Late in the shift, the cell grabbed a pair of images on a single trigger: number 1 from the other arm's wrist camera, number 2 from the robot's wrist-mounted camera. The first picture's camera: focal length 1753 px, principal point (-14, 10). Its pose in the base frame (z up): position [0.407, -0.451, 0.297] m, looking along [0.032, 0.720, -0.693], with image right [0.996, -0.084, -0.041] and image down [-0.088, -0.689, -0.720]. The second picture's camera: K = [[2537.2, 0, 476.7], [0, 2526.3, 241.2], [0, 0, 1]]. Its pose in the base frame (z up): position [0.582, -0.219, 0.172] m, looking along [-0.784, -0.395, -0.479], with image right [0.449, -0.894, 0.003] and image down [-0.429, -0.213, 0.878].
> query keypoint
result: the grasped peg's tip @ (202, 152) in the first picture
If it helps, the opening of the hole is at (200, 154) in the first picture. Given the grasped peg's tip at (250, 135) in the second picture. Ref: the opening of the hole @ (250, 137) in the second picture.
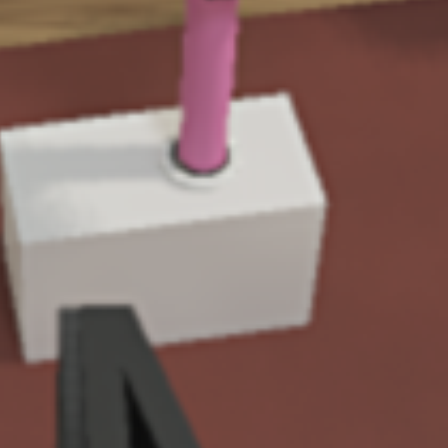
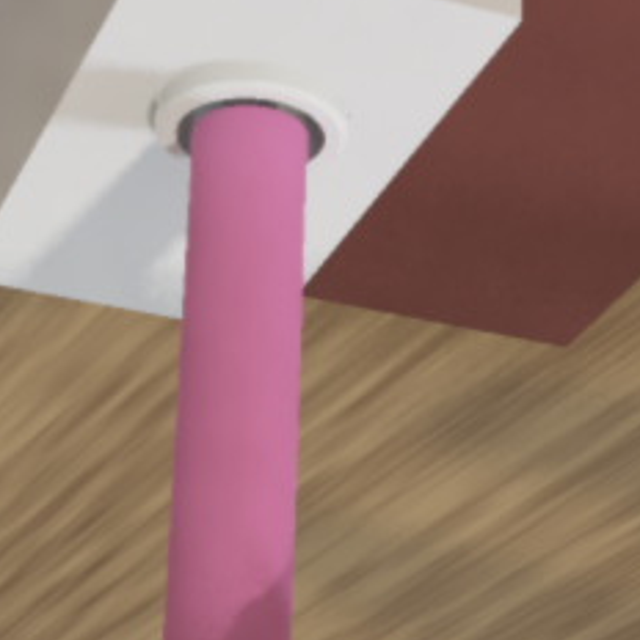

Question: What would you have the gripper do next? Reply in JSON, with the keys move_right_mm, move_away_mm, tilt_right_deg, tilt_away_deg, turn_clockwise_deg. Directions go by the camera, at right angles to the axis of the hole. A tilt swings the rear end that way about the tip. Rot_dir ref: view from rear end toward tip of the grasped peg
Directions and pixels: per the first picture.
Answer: {"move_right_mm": -0.4, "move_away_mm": -0.3, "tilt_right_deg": 0, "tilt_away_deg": 0, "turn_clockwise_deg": 0}
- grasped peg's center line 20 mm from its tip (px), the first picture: (208, 65)
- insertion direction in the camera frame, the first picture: [0.04, 0.72, 0.69]
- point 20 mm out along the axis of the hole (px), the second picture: (237, 414)
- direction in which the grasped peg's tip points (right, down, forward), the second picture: [0.00, -0.88, 0.48]
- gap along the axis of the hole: 0.2 mm
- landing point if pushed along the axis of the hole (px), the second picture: (250, 133)
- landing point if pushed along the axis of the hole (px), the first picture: (202, 153)

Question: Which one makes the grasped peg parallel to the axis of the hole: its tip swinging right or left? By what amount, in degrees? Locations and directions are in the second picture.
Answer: 0°

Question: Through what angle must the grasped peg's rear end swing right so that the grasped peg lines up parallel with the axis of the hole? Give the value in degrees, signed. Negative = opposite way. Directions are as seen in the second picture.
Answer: 0
